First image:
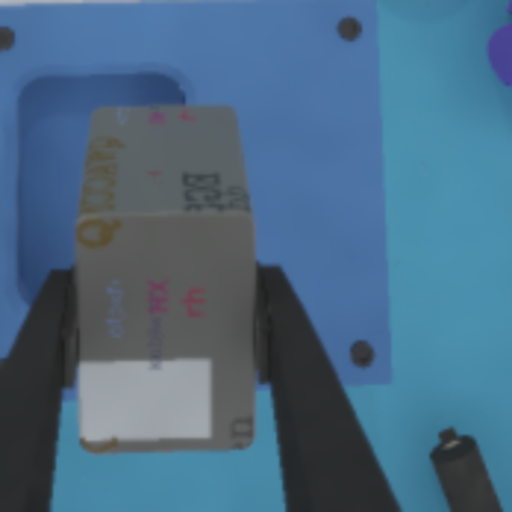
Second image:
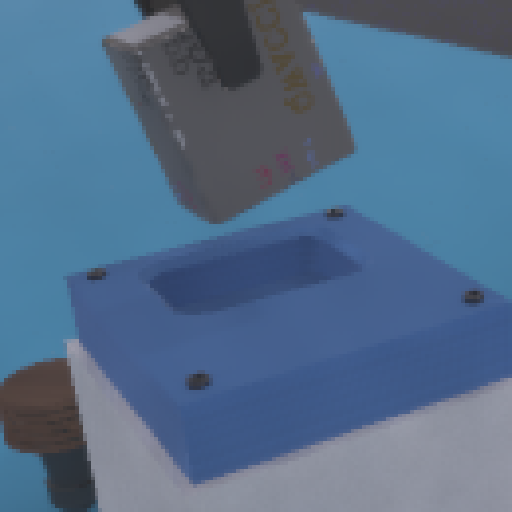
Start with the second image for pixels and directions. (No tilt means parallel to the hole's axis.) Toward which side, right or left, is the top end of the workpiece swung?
left
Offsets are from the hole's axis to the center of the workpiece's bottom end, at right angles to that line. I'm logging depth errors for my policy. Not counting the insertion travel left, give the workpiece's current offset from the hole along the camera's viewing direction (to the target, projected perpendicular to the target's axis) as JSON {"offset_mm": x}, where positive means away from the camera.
{"offset_mm": -8.6}
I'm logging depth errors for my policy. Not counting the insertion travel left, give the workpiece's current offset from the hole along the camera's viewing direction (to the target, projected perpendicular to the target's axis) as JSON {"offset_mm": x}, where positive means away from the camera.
{"offset_mm": -8.6}
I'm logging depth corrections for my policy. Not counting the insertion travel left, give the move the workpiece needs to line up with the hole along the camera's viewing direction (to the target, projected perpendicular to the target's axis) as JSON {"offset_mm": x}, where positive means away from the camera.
{"offset_mm": 8.6}
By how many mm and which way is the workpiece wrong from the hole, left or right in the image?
5.2 mm right
